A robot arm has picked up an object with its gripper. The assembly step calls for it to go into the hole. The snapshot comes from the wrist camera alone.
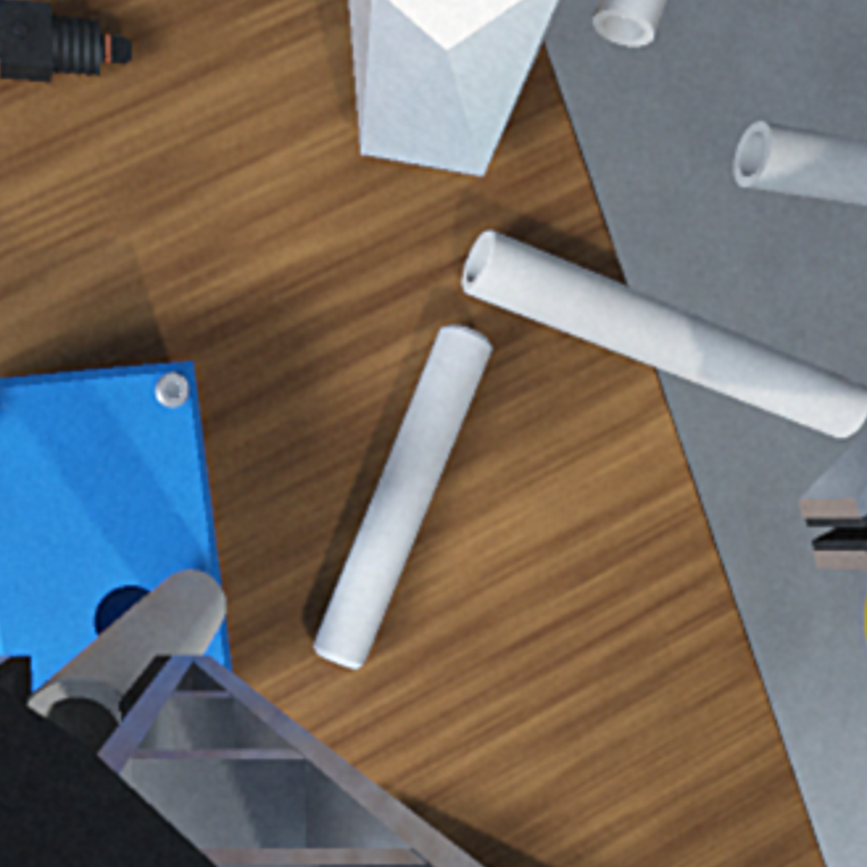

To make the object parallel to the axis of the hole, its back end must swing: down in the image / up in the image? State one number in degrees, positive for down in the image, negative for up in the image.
0
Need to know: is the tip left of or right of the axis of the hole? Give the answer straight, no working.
Right
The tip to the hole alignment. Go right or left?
Left
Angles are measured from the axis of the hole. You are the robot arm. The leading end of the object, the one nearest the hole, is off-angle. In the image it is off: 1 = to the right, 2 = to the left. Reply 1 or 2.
1
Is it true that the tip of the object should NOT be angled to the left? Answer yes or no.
no
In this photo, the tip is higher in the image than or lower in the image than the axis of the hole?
Higher
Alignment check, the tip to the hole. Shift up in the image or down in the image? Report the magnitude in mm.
Down, 3.9 mm
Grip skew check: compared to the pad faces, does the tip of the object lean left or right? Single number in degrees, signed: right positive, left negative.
0
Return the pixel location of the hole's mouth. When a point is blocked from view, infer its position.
[130, 621]
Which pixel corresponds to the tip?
[190, 605]
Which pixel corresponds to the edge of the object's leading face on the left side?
[155, 604]
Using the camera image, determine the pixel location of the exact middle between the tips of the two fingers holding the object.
[96, 721]
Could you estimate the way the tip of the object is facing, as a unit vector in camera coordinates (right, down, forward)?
[0.00, -0.22, 0.98]
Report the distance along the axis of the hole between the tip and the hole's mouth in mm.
Hard to tell when looking along the axis: about 0 to 13 mm. A side view would help.
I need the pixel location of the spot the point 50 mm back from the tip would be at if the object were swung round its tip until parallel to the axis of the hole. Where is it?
[240, 641]
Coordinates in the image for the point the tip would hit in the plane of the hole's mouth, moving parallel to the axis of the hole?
[185, 601]
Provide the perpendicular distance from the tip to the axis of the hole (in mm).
12.3 mm
